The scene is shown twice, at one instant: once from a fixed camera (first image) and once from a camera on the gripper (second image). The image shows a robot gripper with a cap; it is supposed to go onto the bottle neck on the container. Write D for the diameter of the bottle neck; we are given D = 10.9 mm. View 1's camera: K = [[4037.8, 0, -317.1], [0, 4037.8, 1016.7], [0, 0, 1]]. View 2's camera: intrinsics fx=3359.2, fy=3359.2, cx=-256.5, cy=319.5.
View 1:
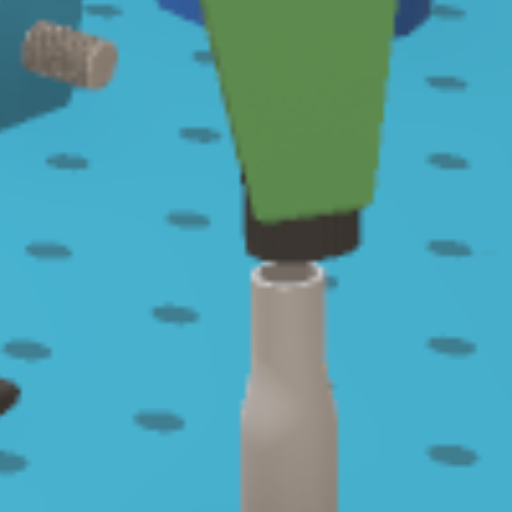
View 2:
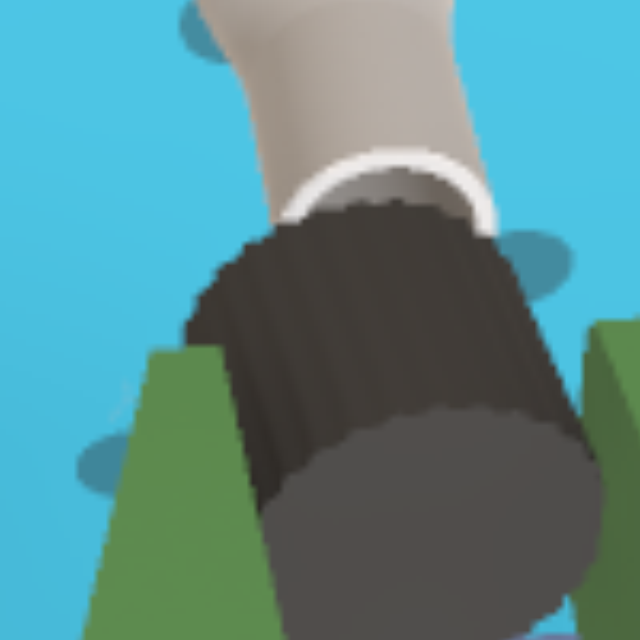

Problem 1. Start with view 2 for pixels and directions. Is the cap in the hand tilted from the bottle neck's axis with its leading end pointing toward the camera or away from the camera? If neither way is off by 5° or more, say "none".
none
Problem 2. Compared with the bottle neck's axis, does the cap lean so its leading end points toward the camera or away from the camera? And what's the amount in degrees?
0°
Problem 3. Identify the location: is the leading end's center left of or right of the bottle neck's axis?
Left
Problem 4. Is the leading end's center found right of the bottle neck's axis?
No
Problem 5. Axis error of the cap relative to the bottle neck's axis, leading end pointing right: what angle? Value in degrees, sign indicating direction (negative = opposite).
-6
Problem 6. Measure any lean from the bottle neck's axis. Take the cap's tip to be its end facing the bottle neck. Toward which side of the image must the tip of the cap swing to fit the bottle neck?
Right
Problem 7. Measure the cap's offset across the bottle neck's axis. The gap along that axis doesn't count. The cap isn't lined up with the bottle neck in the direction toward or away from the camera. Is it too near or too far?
Too far
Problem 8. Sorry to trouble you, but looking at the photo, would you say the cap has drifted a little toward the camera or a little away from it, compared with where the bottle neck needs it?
away
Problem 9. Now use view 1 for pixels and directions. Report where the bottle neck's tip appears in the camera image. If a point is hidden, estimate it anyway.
(287, 272)
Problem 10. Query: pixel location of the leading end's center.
(303, 246)
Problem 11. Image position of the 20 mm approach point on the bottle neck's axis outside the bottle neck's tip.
(286, 142)
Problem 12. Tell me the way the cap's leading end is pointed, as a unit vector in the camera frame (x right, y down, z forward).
[0.11, 0.89, 0.44]
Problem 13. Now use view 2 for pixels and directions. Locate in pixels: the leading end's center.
(348, 336)
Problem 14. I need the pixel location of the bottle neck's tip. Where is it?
(386, 237)
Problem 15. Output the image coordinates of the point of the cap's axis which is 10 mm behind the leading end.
(400, 474)
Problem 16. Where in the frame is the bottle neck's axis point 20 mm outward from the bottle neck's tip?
(452, 524)
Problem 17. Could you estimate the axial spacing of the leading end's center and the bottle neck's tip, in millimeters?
4.8
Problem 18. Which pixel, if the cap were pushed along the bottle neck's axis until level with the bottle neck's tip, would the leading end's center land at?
(335, 271)
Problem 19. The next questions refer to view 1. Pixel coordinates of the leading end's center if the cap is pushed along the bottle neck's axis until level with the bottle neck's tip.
(303, 277)
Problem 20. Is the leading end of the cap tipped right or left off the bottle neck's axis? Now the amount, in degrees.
2° right
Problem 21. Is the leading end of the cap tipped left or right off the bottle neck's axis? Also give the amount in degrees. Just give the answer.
2° right
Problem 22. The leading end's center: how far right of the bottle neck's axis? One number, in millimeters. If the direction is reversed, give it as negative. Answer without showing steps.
2.3
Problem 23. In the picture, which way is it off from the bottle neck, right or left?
right
